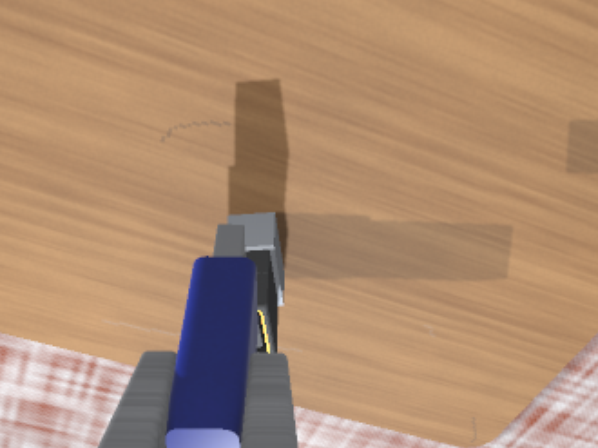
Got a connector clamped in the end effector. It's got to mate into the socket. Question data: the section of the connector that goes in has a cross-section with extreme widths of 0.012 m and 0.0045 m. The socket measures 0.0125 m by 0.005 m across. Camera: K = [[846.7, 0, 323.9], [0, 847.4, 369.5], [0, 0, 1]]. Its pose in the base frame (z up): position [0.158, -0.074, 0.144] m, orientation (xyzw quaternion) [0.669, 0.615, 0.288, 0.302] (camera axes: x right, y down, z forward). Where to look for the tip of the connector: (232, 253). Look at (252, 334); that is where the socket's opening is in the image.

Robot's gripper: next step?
Tilt the connector's back end 6° away from the viewer, pivoting on its tip. Roll it 6° anticlockwise, as seen from its back end. Shift the connector 4.7 mm to the right and 27.4 mm away from the viewer. Then guide it straight in.

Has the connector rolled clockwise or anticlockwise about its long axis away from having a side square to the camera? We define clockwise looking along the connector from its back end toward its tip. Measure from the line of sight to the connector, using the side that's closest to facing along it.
anticlockwise

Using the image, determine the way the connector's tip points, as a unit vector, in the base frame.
[0.10, 0.00, -0.99]

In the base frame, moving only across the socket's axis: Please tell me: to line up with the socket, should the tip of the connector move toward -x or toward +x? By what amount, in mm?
27.8 mm +x

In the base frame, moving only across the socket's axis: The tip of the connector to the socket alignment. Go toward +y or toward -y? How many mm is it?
0.9 mm -y

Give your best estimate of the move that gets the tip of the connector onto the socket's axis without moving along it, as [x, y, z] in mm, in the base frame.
[27.8, -0.9, 0.0]

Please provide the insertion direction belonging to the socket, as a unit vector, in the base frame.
[0.00, 0.00, -1.00]
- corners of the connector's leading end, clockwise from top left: (217, 223), (244, 223), (246, 281), (221, 280)
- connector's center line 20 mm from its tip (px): (222, 329)
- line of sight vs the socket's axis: 47°
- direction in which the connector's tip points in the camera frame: [-0.01, -0.69, 0.72]
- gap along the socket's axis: 6.9 mm
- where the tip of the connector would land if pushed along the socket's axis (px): (234, 227)
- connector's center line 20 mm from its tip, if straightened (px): (225, 338)
